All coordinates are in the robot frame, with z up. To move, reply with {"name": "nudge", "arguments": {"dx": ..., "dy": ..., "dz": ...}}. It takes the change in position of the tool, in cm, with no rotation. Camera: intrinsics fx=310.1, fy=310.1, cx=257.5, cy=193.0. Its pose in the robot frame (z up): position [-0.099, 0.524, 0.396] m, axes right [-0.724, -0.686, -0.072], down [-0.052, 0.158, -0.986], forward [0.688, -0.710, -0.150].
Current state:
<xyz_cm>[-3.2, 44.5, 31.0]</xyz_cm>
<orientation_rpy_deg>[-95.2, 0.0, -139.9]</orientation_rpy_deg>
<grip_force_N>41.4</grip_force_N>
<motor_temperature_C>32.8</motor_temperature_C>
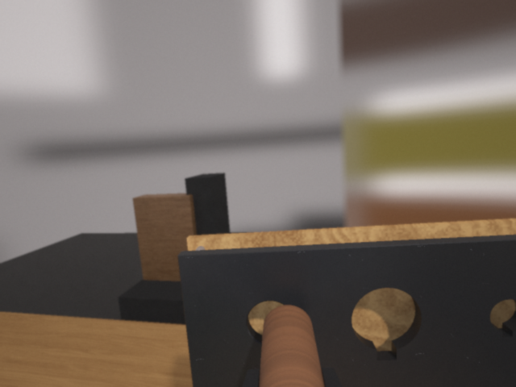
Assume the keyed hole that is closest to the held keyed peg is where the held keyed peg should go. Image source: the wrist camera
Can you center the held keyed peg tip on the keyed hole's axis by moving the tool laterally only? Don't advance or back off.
{"name": "nudge", "arguments": {"dx": 0.6, "dy": 0.5, "dz": -0.4}}
